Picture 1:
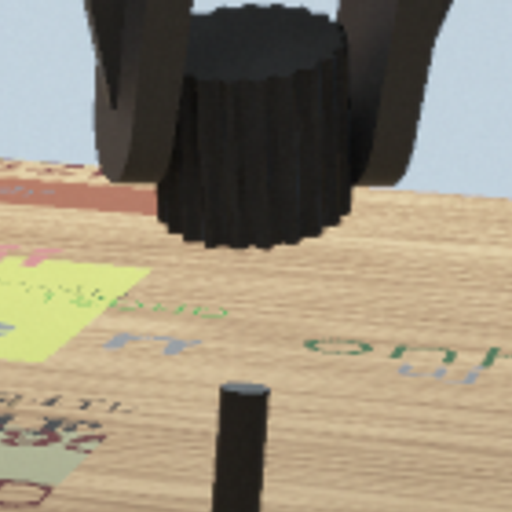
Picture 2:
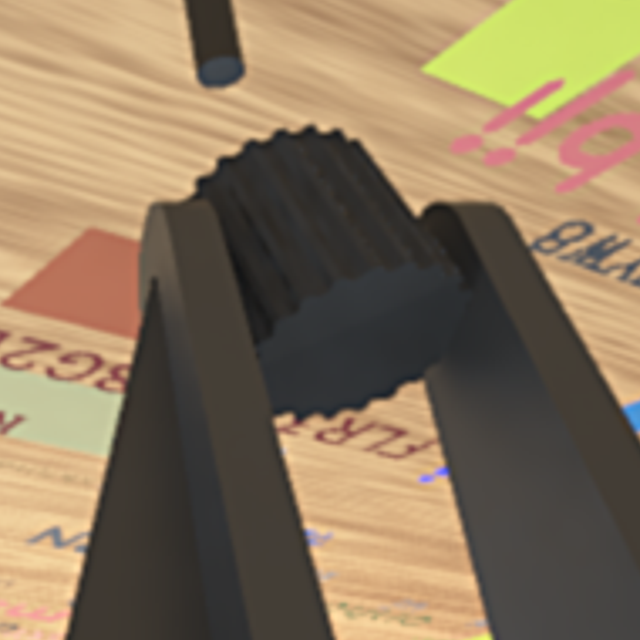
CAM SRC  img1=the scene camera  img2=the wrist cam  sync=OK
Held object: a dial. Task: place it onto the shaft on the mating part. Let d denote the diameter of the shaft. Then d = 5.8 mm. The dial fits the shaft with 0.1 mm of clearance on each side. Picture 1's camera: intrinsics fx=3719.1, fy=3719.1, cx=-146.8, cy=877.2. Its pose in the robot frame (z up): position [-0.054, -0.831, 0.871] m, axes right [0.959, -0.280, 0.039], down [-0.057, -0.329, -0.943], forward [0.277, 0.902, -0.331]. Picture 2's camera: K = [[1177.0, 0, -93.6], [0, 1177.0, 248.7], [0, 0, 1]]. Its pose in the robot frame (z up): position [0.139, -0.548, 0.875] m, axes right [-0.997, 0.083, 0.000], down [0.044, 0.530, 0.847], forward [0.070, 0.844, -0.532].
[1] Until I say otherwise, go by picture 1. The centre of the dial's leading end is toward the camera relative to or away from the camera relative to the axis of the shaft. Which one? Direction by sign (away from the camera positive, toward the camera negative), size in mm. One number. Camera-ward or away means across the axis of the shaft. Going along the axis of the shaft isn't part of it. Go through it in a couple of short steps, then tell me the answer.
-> Picture 1: leading end at (255, 208), shaft at (245, 387)
Picture 2: leading end at (271, 207), shaft at (220, 73)
Let g be the gap along the axis, d the offset away from picture 1's camera, and s the offset to the right in picture 1
s ≈ -0.4 mm
In picture 1 it looks 20.0 mm out along the axis: 0.98 g + 0.2 d = 20.0
In picture 2 it looks 2.6 mm across the axis (right is positive): -0.6 d - 0.8 s = 2.6
Solving: g = 21.2 mm, d = -3.8 mm
Final answer: -3.8
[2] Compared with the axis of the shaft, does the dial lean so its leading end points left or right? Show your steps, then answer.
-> Leading end at (255, 208)
10 mm back along its center line: (250, 125)
If it were straight, that would be at (261, 118)
The difference has a component of 10.3 px left
At about 9.04 px/mm, that's 10.3 / 9.04 = 1.1 mm
Its back end leans asin(1.1 / 10) = 6° that way, so its leading end points right
Final answer: Right
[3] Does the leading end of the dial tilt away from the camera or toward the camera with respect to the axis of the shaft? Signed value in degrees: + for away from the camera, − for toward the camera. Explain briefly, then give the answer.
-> If it were straight, the dial would be seen about 81° from end-on
It's seen about 65° from end-on
Its back end leans 81 - 65 = 16° toward the camera, so its leading end points away from the camera
Final answer: 16
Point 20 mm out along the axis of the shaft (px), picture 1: (258, 213)
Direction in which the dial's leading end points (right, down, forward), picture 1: [0.11, 0.82, 0.57]
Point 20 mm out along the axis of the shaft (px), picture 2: (247, 216)
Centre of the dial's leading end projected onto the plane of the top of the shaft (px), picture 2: (241, 54)
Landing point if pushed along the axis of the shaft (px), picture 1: (241, 393)
